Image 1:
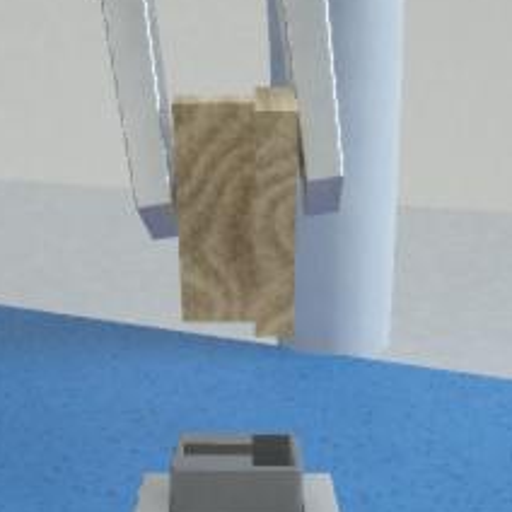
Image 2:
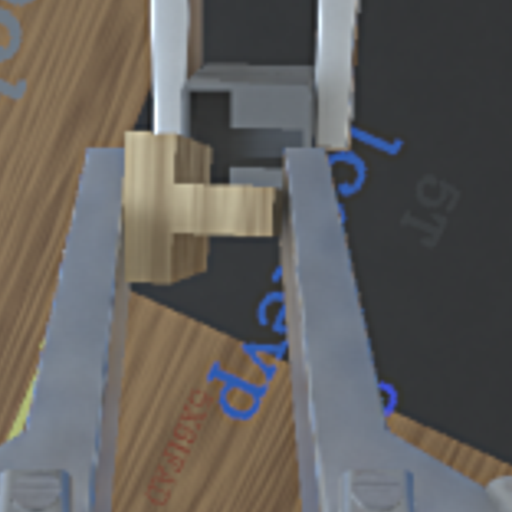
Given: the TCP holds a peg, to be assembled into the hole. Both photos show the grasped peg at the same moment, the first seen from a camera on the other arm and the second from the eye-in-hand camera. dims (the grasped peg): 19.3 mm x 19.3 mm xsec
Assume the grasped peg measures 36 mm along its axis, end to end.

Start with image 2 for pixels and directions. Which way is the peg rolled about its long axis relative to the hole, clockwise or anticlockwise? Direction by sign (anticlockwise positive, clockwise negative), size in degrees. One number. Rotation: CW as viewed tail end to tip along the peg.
0.0
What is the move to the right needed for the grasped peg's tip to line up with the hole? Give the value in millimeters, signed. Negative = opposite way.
0
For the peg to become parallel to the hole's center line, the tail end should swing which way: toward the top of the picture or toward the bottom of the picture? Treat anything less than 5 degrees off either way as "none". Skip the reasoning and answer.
down
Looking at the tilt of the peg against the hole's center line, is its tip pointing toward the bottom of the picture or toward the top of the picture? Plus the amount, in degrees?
14.6 degrees down
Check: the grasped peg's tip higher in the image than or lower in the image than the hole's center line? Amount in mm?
5 mm lower
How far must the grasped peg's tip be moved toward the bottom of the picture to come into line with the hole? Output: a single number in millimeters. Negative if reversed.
-5
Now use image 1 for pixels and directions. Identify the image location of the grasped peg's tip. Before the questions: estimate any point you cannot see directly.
(237, 315)
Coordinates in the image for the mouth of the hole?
(237, 449)
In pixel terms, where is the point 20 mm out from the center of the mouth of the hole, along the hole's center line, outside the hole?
(237, 340)
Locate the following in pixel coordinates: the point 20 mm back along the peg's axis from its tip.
(235, 202)
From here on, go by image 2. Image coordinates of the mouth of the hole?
(246, 147)
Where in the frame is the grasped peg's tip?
(229, 209)
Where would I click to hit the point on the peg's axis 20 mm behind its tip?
(213, 209)
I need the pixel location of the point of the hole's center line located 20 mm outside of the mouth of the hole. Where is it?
(231, 172)
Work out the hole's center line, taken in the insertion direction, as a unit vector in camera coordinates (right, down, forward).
[0.15, -0.25, 0.96]
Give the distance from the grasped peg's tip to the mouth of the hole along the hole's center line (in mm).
24
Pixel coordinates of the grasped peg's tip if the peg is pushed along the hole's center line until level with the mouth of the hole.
(246, 176)
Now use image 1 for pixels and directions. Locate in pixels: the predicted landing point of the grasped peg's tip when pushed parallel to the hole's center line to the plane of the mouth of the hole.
(236, 441)
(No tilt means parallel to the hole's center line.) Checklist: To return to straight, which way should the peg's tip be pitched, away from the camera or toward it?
The tip should be pitched 14.6° toward the camera.
